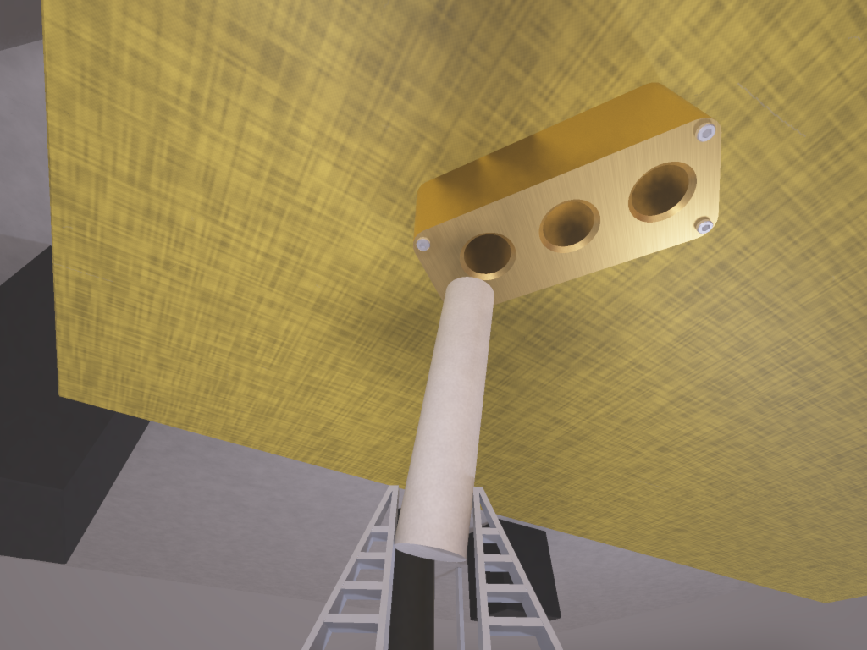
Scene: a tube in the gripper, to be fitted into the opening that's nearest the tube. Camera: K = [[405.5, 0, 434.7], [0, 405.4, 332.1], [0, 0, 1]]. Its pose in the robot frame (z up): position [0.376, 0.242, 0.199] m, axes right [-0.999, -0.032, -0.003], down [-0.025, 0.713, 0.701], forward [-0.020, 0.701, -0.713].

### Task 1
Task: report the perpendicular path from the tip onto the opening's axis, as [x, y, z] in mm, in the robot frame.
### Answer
[-8.3, -6.1, 0.0]
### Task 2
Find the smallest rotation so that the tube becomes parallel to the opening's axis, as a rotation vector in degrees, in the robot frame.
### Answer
[8, -9, 0]
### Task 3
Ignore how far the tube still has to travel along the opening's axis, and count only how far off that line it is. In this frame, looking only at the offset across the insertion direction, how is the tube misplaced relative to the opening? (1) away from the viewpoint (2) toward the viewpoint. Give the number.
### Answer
1
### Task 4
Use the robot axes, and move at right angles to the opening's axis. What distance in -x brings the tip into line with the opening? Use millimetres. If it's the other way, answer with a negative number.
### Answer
8
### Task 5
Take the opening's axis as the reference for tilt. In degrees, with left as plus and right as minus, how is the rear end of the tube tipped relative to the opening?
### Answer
+11°
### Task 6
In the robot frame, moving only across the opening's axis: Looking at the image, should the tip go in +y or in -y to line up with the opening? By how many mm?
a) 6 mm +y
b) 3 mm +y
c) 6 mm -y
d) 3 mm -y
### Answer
c
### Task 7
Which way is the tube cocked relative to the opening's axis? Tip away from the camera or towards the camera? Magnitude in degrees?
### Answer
6 deg towards
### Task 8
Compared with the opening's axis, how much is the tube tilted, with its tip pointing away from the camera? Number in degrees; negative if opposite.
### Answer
-6
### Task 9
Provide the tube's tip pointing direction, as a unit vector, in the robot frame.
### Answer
[-0.16, -0.14, -0.98]
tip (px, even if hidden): (470, 292)
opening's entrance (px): (487, 257)
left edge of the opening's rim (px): (464, 260)
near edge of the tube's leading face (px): (467, 277)
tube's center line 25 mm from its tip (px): (462, 339)
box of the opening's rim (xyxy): [464, 236, 511, 276]
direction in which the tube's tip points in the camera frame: [0.17, -0.78, 0.60]
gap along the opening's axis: 18 mm
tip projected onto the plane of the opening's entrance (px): (467, 268)
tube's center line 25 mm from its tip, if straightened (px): (474, 334)
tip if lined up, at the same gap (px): (491, 281)
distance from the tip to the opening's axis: 10 mm
